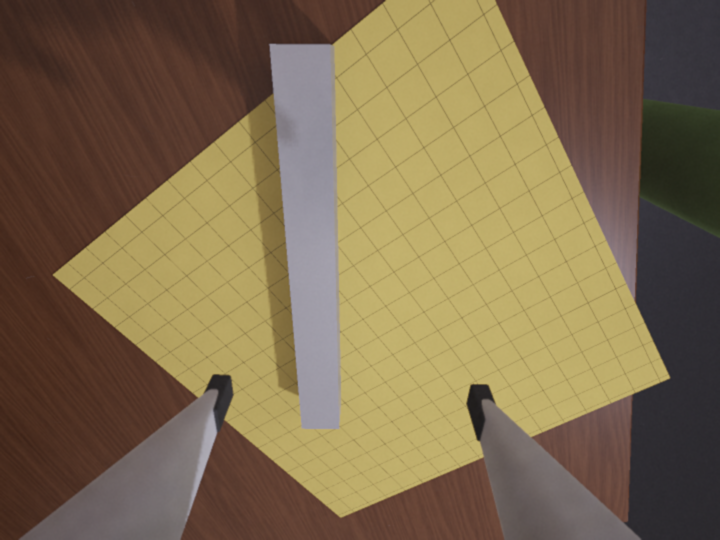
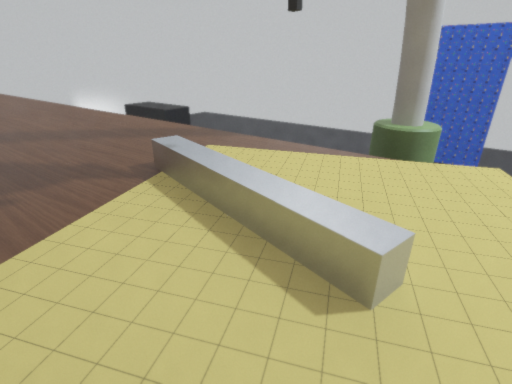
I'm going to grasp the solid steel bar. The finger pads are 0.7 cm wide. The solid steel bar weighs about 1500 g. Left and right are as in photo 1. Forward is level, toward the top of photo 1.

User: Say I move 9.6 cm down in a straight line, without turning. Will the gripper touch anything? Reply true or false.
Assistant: false
